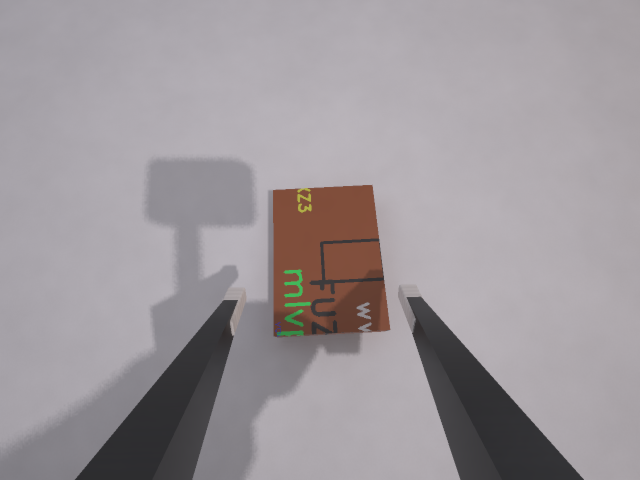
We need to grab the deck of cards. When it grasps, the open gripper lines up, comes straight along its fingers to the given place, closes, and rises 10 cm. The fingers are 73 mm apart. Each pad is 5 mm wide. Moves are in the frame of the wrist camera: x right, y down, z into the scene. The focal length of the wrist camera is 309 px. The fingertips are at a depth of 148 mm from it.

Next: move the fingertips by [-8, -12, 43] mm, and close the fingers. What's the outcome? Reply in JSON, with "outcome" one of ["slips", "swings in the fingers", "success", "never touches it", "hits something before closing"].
{"outcome": "hits something before closing"}

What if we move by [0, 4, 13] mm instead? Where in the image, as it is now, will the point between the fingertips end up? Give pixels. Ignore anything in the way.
[321, 296]

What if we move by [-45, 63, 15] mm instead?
[236, 406]

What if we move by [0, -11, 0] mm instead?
[322, 268]

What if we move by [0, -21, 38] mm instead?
[321, 247]

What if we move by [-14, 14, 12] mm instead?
[294, 314]

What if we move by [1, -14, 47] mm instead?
[322, 257]

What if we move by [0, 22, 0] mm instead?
[322, 336]

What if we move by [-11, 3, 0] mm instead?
[299, 297]
